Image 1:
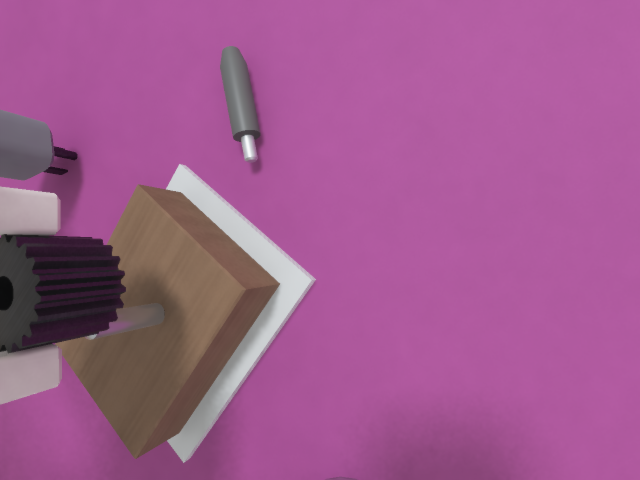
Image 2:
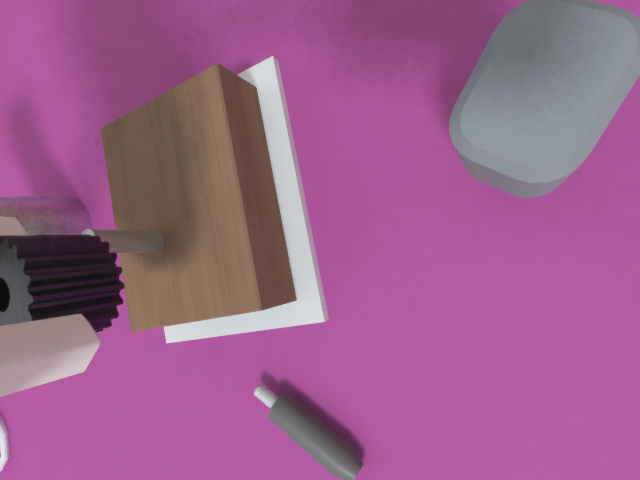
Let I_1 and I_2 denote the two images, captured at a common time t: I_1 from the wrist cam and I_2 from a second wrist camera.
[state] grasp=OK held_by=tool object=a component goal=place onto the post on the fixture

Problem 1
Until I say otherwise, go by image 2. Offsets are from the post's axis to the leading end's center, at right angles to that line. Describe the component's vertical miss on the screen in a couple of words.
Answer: Too far down
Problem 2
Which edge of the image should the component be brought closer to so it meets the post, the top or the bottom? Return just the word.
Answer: top
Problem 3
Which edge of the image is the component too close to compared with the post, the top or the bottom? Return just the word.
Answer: bottom
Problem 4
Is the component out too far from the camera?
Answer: No
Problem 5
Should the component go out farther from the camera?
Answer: Yes
